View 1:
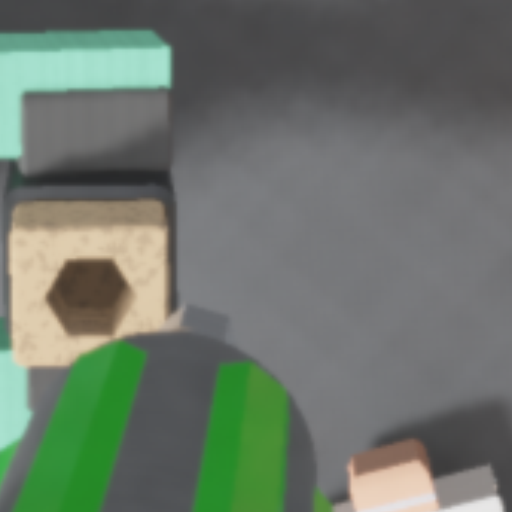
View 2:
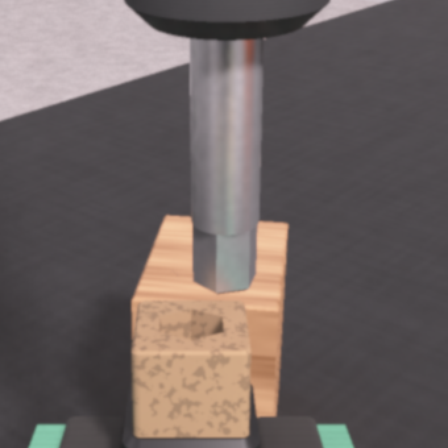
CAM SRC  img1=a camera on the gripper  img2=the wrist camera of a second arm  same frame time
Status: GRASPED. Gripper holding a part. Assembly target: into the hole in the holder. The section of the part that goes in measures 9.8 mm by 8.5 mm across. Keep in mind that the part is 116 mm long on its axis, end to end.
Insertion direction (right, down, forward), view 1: [-0.03, -0.22, 0.97]

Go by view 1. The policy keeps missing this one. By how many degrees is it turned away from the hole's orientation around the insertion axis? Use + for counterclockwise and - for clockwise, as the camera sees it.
-16°
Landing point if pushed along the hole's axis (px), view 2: [224, 291]
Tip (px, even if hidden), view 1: [196, 344]
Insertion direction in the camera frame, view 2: [0.00, 0.94, 0.34]
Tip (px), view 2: [224, 280]

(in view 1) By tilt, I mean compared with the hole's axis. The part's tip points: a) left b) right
b

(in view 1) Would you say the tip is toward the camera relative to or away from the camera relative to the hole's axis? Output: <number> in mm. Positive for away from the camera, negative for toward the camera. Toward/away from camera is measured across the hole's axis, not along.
6

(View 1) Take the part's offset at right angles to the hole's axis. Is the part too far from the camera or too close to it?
Too far from the camera, by 6 mm.
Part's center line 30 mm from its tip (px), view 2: [226, 86]
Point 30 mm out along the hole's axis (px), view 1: [90, 380]
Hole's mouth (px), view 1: [90, 297]
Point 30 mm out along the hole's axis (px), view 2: [191, 110]
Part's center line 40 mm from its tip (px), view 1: [169, 466]
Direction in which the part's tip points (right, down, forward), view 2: [0.01, 0.90, 0.44]
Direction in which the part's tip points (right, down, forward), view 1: [0.09, -0.22, 0.97]
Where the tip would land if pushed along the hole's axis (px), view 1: [195, 339]
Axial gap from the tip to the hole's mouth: 2 mm

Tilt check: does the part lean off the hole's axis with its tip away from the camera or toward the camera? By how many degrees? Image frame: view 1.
Away, 1 degree
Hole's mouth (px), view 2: [191, 324]

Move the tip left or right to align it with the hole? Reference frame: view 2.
Left
